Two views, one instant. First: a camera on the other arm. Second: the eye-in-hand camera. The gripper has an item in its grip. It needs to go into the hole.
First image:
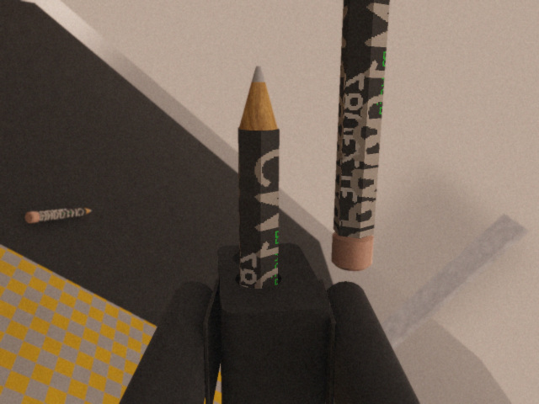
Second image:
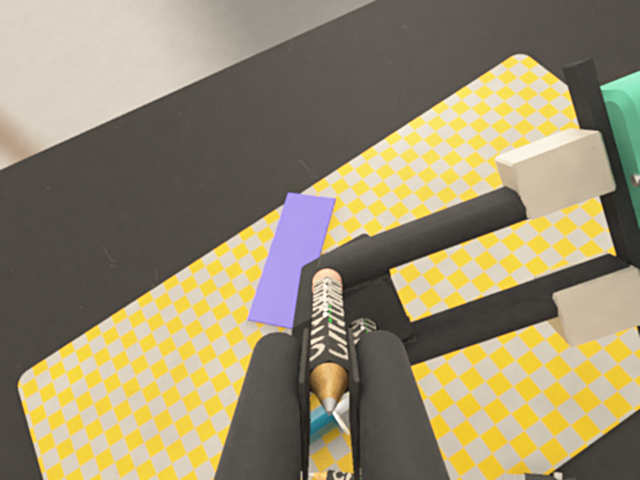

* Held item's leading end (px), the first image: (351, 264)
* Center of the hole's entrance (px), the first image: (253, 257)
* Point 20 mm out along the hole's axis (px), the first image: (252, 187)
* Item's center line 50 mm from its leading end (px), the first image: (362, 63)
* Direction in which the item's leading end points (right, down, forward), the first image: [-0.01, 0.97, 0.26]
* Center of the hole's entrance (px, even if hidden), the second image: (331, 349)
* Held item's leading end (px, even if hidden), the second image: (327, 282)
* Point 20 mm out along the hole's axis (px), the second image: (331, 373)
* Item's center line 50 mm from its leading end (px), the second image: (328, 335)
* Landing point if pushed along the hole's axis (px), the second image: (327, 280)
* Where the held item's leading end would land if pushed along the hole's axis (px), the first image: (350, 270)
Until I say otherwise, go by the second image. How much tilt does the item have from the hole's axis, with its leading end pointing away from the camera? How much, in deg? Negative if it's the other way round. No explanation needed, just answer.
0
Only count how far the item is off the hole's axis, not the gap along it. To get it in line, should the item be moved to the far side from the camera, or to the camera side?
To the far side from the camera, 27.2 mm.
